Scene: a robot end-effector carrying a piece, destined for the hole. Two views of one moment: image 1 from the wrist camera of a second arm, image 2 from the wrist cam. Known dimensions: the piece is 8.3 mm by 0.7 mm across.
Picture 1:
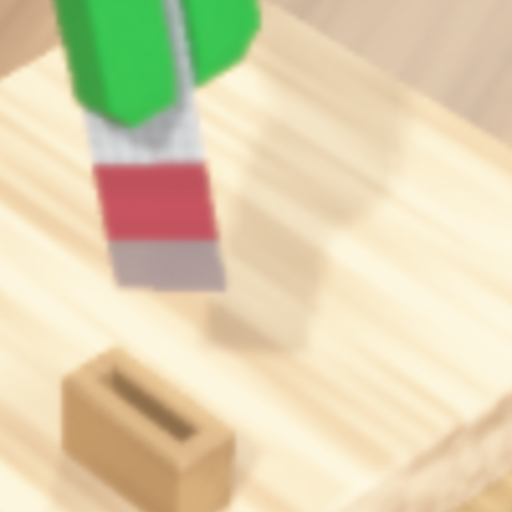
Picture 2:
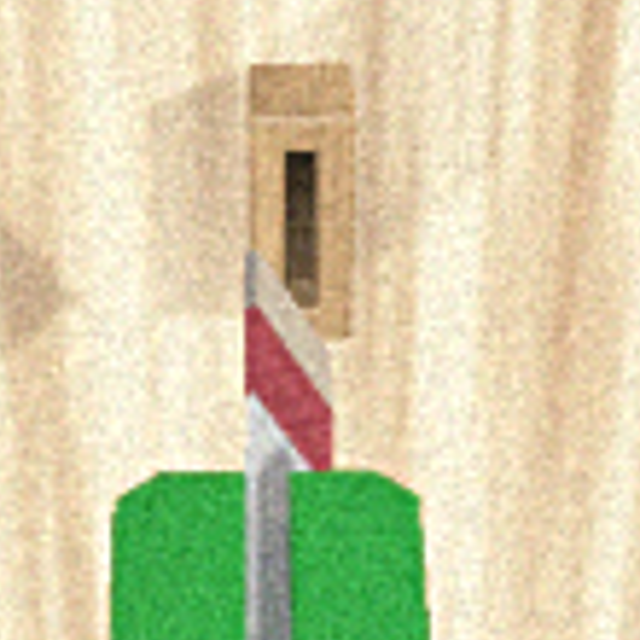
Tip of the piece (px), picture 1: (171, 288)
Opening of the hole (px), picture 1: (146, 402)
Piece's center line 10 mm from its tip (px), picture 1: (148, 161)
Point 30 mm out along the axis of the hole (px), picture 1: (150, 65)
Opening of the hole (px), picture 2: (301, 234)
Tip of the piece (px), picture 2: (290, 306)
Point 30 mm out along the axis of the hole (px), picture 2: (312, 531)
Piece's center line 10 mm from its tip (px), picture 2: (291, 449)
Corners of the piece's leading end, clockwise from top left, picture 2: (245, 253), (257, 248), (332, 357), (321, 361)
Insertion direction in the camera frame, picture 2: [-0.01, -0.60, 0.80]
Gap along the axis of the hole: 12 mm
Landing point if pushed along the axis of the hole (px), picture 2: (287, 207)
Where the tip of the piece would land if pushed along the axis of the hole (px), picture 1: (168, 407)

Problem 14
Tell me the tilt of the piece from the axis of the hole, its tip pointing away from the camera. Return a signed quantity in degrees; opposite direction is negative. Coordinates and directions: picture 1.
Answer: -11

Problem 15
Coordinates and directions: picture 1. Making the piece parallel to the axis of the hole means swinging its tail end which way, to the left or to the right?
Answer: Right

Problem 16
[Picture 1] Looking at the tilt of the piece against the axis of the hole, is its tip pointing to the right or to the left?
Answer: Right

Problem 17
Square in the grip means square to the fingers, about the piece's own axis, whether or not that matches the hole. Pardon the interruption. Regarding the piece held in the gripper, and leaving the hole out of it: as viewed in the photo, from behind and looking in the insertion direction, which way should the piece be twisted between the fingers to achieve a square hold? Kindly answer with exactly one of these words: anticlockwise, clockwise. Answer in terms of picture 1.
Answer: clockwise

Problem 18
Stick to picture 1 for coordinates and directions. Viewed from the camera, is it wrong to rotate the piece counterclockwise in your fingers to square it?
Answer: Yes

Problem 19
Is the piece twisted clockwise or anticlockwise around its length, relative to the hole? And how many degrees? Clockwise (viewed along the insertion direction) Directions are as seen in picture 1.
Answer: 28° anticlockwise

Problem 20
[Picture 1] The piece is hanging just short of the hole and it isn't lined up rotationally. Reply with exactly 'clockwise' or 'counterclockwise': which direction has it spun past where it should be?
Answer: counterclockwise

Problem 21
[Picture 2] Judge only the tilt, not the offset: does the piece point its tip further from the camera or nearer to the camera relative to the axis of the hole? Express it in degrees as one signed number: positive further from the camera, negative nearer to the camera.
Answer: -15

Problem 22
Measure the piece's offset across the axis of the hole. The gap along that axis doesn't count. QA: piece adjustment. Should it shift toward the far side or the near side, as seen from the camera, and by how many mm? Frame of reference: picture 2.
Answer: Far side, 2 mm

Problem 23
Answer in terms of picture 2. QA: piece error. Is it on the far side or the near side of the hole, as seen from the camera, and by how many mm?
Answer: Near side, 2 mm
